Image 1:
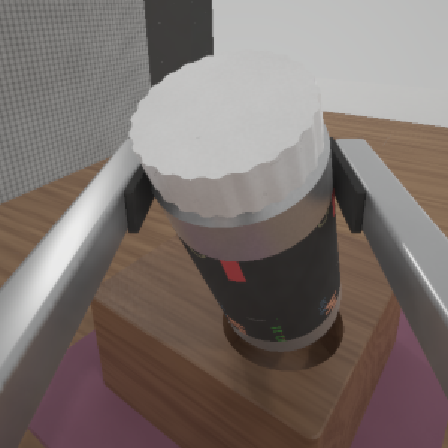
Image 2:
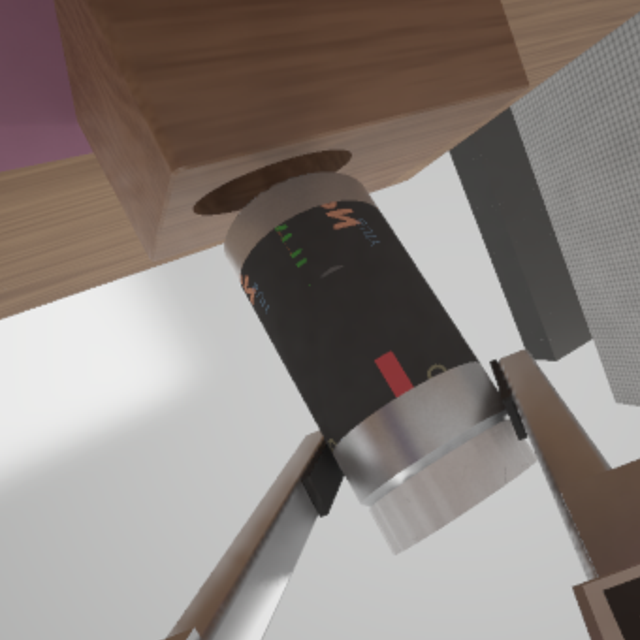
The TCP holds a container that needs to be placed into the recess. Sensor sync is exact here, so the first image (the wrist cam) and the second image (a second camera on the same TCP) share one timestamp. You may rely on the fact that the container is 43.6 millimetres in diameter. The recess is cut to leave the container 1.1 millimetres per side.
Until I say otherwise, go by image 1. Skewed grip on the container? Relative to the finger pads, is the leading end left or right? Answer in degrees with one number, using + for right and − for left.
+12
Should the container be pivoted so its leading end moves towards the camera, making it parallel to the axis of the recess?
yes
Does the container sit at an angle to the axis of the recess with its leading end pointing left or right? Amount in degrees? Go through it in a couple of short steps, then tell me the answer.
Leading end at (281, 291)
50 mm back along its center line: (256, 213)
If it were straight, that would be at (286, 167)
The difference has a component of 25.4 px left
At about 3.28 px/mm, that's 25.4 / 3.28 = 7.7 mm
Its rear end leans asin(7.7 / 50) = 9° that way, so its leading end points right
So: right, 9°
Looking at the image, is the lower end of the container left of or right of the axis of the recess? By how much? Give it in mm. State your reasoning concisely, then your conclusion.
Leading end at (281, 291), recess at (282, 318)
Gap along the axis ≈ 12.1 mm
Pushed straight in, it lands at (280, 316)
Its miss has a component of 2.3 px left
Scale that way ≈ 2.64 px/mm
Offset = 2.3 / 2.64 = 0.9 mm
So: left, 0.9 mm
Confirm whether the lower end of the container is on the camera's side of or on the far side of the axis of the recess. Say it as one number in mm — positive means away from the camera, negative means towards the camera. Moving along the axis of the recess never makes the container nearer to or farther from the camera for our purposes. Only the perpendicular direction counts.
+0.8
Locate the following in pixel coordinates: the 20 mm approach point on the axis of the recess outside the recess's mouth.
(284, 275)
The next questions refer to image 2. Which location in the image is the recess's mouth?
(275, 183)
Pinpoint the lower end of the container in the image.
(298, 224)
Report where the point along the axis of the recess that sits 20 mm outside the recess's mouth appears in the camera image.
(306, 251)
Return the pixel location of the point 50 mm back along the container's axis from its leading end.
(385, 368)
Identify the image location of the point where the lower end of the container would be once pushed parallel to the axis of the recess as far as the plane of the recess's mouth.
(279, 183)
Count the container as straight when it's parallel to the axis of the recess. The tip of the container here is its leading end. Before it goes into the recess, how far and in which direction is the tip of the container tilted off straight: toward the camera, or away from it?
27° away from the camera
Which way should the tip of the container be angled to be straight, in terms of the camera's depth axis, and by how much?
Toward the camera, 27°
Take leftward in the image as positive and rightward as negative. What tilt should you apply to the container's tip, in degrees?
-5°
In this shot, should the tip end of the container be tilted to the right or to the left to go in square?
It should be tilted to the right.
